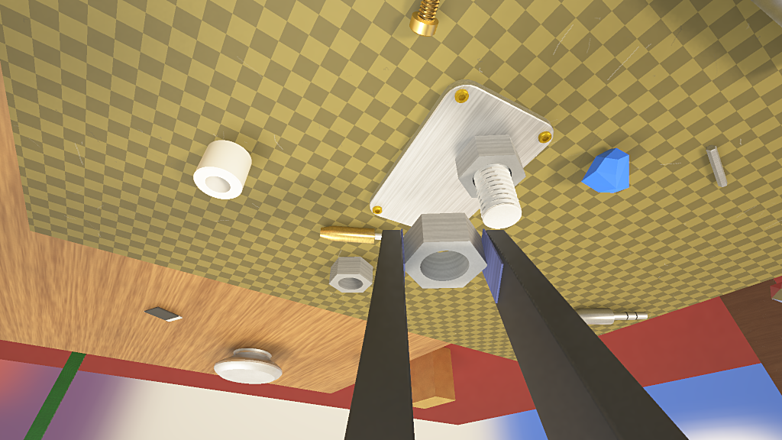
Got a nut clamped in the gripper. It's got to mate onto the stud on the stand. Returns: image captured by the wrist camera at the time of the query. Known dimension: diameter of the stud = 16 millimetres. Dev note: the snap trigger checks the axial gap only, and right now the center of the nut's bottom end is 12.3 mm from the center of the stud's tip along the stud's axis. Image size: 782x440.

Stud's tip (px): [502, 217]
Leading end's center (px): [441, 237]
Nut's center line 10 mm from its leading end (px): [443, 258]
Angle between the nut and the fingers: 19.8°
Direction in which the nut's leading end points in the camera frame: [0.01, -0.70, 0.71]
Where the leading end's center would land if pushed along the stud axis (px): [438, 212]
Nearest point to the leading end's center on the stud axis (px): [508, 242]
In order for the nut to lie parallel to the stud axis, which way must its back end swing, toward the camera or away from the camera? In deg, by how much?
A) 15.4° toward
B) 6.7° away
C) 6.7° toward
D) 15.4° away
B
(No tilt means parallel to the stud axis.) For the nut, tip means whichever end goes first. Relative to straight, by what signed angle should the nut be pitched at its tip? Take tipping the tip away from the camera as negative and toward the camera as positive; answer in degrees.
+6.7°
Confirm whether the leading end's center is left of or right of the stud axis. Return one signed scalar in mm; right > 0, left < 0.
-24.0
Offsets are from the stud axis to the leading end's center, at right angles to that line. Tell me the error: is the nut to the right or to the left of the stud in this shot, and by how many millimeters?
To the left, 24.0 millimeters
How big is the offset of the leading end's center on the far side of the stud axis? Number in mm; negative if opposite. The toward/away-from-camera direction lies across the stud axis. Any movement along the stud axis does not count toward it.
-10.5
